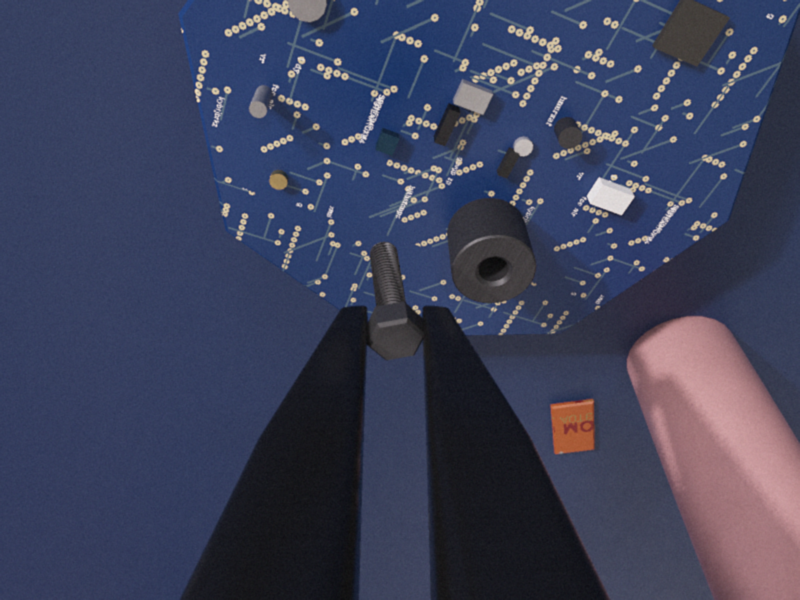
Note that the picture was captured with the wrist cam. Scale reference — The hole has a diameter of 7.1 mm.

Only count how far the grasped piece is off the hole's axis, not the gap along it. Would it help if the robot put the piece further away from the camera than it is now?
Yes
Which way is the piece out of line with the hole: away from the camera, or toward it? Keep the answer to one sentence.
It is out of line toward the camera.
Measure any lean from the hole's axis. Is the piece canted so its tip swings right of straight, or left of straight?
Left
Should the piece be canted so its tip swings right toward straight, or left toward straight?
Right
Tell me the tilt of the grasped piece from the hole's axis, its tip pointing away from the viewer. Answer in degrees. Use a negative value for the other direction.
-1
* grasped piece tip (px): [383, 252]
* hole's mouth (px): [493, 271]
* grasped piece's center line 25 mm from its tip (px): [394, 330]
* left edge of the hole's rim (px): [478, 273]
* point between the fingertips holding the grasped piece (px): [394, 314]
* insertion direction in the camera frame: [0.00, -0.63, 0.78]
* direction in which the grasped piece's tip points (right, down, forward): [-0.10, -0.63, 0.77]
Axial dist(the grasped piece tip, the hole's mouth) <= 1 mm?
no
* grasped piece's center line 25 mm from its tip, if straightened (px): [381, 330]
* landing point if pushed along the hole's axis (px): [384, 228]
